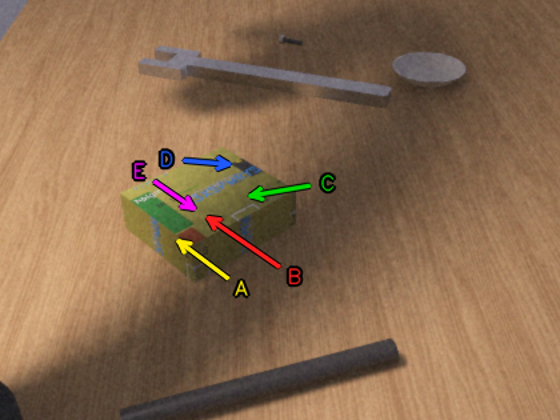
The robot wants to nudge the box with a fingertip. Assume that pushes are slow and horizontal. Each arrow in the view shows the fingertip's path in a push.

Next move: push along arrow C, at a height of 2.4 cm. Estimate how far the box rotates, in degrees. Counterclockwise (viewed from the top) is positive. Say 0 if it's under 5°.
0
